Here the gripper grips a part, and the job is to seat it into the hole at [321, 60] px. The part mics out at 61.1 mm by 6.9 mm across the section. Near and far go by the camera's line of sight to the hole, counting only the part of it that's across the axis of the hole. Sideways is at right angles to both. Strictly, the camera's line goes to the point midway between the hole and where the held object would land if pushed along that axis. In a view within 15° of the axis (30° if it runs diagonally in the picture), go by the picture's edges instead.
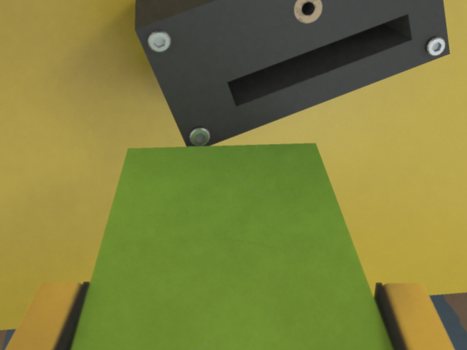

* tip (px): [223, 154]
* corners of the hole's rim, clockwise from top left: [227, 82], [407, 14], [411, 39], [236, 106]
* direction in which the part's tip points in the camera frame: [-0.07, -0.45, 0.89]
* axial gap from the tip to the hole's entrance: 6.5 mm
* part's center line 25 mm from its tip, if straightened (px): [236, 198]
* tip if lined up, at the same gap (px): [328, 67]
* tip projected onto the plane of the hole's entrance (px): [220, 144]

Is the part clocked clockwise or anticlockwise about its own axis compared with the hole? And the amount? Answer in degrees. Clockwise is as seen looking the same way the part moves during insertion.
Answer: 18 deg clockwise

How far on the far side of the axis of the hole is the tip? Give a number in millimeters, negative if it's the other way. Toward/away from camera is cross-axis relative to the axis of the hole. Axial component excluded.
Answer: 8.1

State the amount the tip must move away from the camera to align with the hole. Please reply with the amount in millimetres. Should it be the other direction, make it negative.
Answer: -8.1

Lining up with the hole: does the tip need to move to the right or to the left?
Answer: right

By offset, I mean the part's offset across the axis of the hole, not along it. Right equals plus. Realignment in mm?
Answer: 43.6 mm
